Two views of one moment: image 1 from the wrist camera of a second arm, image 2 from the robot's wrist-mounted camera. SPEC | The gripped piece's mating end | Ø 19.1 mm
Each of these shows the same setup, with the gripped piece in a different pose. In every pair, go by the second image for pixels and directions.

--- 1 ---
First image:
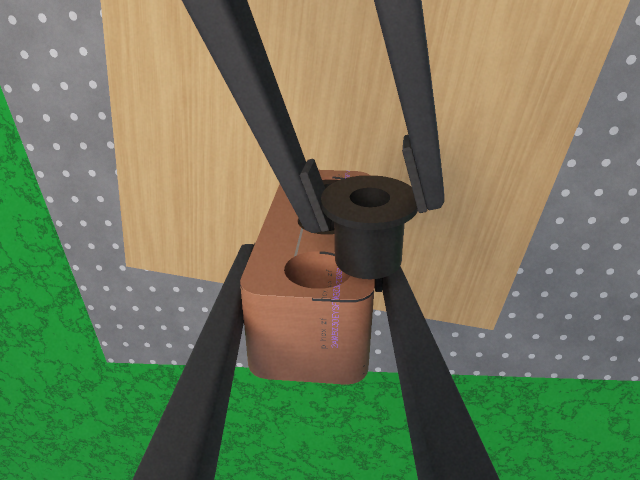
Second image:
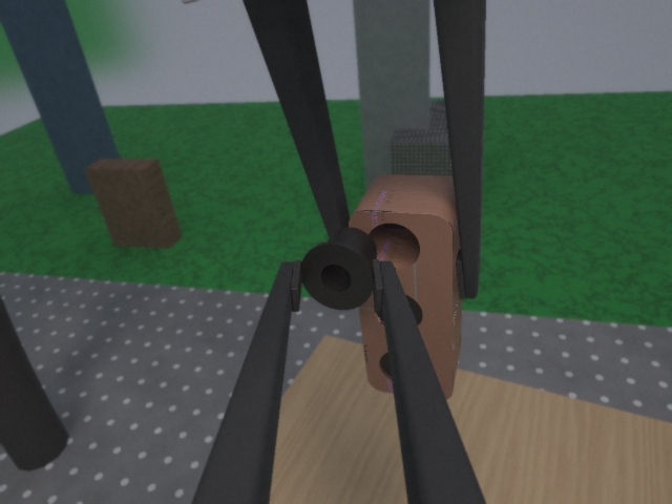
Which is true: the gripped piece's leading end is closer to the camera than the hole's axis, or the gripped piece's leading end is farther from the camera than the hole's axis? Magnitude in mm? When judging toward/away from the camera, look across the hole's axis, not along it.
farther, 6.3 mm

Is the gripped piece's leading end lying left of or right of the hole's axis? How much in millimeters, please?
left, 12.9 mm

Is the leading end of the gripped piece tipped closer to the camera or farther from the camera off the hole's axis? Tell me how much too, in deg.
farther, 5°
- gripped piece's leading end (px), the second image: [352, 250]

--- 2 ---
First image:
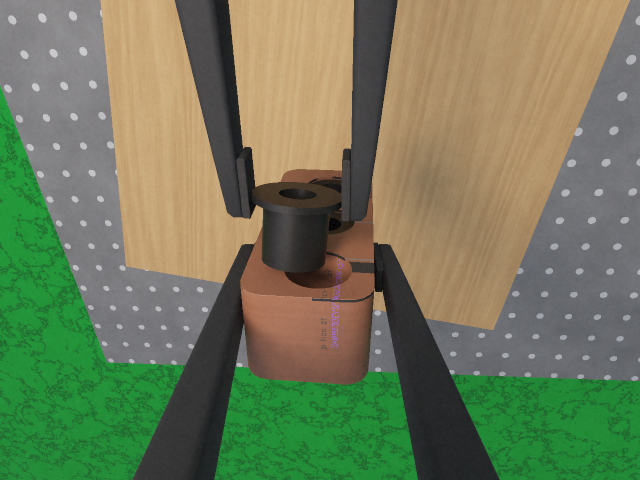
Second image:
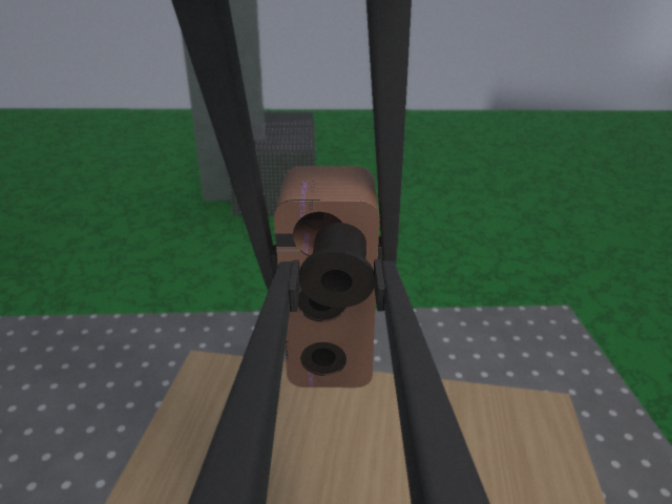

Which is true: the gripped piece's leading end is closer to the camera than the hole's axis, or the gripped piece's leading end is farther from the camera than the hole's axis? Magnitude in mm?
farther, 1.8 mm

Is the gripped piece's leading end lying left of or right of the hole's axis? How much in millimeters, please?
right, 7.7 mm

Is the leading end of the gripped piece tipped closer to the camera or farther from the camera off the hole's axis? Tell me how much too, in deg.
closer, 9°
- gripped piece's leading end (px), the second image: [340, 243]

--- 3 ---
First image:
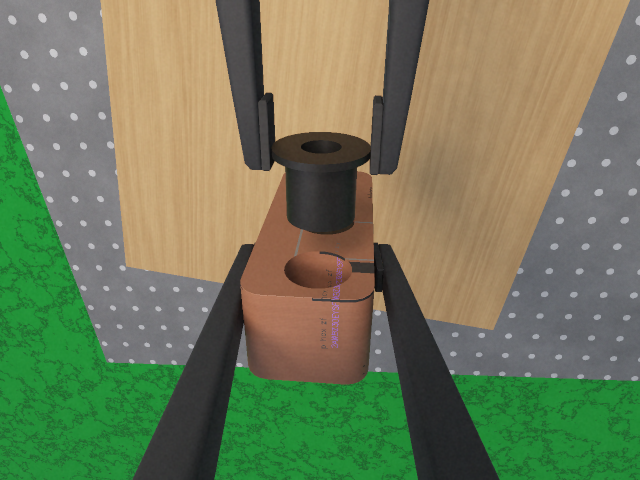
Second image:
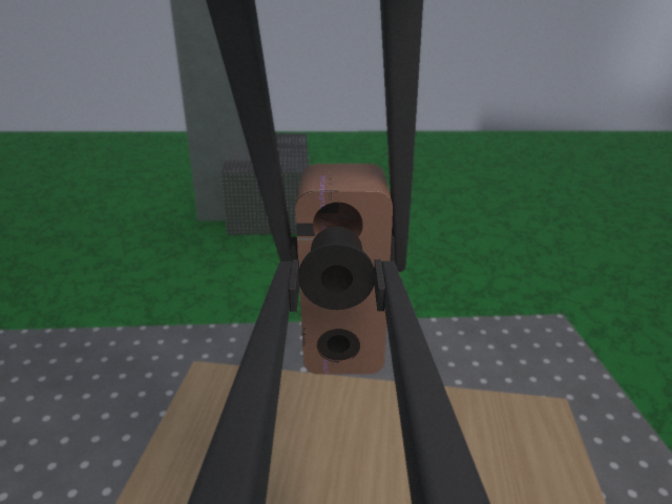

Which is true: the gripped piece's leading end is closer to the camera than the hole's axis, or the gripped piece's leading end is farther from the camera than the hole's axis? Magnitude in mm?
farther, 1.9 mm

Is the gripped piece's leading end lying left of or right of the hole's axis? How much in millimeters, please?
left, 0.5 mm

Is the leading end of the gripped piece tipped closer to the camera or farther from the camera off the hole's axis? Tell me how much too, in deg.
0°
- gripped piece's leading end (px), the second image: [336, 249]
